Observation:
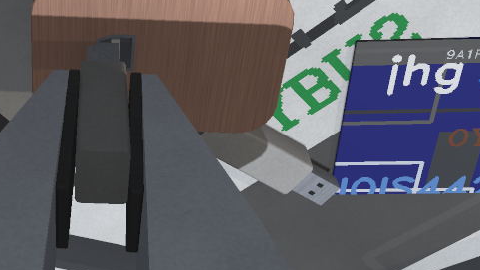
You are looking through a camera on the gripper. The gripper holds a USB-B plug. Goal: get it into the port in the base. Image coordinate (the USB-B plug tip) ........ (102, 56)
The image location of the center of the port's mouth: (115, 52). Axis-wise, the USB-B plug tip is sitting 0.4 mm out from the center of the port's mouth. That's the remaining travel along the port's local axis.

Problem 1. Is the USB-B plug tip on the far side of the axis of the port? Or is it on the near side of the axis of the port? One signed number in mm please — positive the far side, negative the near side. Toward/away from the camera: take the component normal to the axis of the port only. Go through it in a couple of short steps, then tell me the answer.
Leading end at (102, 56), port at (115, 52)
Gap along the axis ≈ 0.4 mm
Pushed straight in, it lands at (102, 55)
Its miss has a component of 3.3 px to the far side
Scale that way ≈ 3.53 px/mm
Offset = 3.3 / 3.53 = 0.9 mm
=> 0.9
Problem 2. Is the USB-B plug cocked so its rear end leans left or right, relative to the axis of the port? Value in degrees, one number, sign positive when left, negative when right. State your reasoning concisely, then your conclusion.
Leading end at (102, 56)
30 mm back along its center line: (102, 129)
If it were straight, that would be at (100, 134)
The difference has a component of 2.3 px right
At about 4.88 px/mm, that's 2.3 / 4.88 = 0.5 mm
Its rear end leans asin(0.5 / 30) = 1° that way, so its leading end points left
=> -1
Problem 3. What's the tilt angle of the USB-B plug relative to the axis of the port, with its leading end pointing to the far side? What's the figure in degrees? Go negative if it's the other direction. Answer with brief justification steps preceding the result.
If it were straight, the USB-B plug would be seen about 32° from end-on
It's seen about 30° from end-on
Its rear end leans 32 - 30 = 2° to the near side, so its leading end points to the far side
=> 2
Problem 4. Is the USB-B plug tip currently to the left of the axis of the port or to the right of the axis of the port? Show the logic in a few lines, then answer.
Leading end at (102, 56), port at (115, 52)
Gap along the axis ≈ 0.4 mm
Pushed straight in, it lands at (102, 55)
Its miss has a component of 12.6 px left
Scale that way ≈ 4.17 px/mm
Offset = 12.6 / 4.17 = 3.0 mm
=> Left
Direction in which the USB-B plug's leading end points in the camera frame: [0.03, -0.51, 0.86]
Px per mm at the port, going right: 4.2
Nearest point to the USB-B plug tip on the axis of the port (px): (115, 53)
